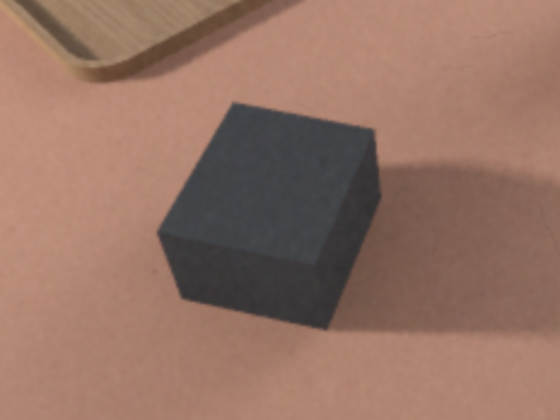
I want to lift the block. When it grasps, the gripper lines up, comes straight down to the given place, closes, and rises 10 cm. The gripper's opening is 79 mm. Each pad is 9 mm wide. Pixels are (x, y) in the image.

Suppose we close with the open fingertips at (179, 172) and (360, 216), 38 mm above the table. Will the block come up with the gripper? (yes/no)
yes
